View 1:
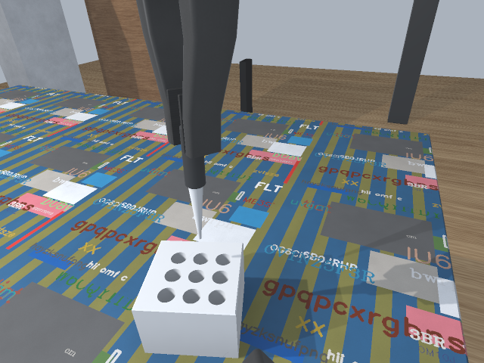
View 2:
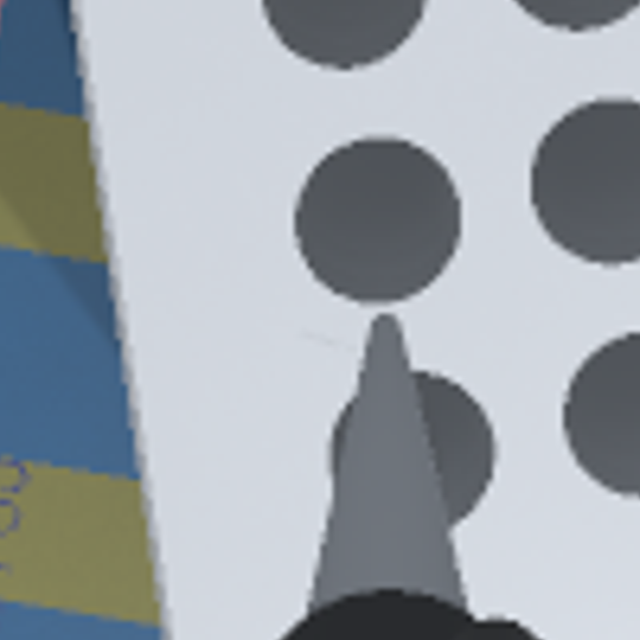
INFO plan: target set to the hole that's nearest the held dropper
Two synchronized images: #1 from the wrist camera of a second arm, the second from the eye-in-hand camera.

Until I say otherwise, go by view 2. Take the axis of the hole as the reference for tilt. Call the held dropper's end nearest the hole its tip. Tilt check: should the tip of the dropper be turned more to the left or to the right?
left
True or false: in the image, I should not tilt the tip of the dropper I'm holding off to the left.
False
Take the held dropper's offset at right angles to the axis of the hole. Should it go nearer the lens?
No
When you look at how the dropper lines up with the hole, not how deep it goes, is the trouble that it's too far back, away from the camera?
No
